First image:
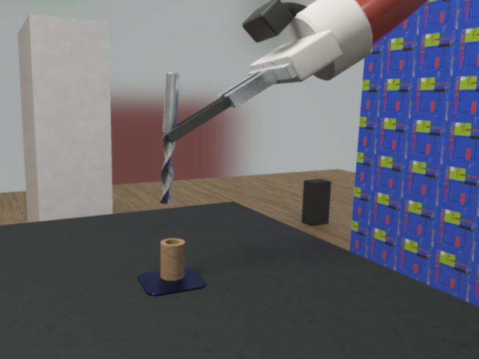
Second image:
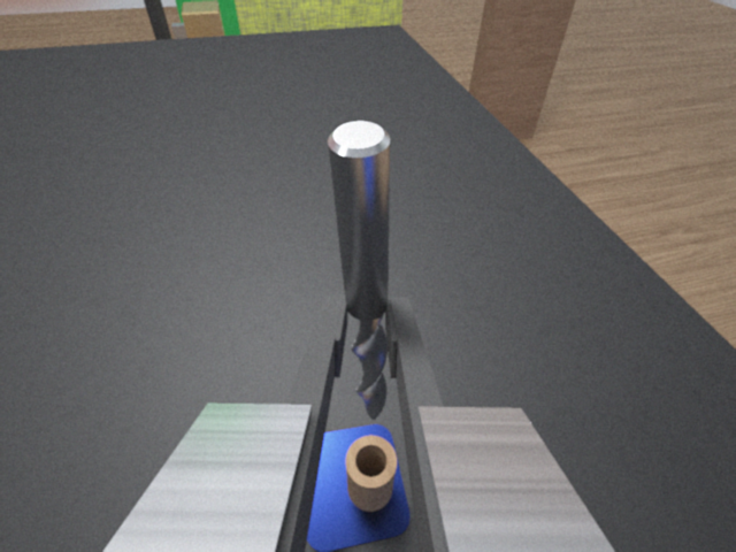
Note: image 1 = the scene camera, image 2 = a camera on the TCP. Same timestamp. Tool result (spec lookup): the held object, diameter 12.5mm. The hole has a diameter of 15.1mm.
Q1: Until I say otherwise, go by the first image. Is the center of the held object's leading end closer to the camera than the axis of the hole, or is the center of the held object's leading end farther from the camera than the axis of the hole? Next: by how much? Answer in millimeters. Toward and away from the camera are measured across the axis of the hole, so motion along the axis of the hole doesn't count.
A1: 1 mm closer
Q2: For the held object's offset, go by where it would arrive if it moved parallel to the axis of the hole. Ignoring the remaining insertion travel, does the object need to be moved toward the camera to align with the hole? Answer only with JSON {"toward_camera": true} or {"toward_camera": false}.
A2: {"toward_camera": false}
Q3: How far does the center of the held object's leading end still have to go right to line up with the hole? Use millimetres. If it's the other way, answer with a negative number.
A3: 7
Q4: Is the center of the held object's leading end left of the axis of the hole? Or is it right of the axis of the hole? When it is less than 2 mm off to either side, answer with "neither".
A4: Left
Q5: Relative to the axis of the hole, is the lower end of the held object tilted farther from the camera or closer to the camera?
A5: Farther
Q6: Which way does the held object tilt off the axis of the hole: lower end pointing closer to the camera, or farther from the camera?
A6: Farther
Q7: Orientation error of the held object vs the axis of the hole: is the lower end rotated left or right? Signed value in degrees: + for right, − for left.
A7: -3
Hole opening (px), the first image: (172, 242)
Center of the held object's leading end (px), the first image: (165, 202)
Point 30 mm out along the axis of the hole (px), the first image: (172, 212)
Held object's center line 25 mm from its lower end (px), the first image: (167, 177)
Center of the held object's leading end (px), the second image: (371, 405)
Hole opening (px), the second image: (371, 460)
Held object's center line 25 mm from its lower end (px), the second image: (370, 376)
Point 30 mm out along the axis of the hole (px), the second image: (372, 433)
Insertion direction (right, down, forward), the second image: [-0.02, 0.70, 0.72]
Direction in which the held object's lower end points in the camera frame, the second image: [0.02, 0.66, 0.75]
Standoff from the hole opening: 41 mm
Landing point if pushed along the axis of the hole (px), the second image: (370, 445)
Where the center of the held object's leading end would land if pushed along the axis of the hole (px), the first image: (165, 242)
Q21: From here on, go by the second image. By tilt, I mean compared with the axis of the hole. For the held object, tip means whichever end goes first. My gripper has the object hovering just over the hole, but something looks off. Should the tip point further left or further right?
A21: Further left.
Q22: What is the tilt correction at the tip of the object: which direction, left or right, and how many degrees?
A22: Left, 2°
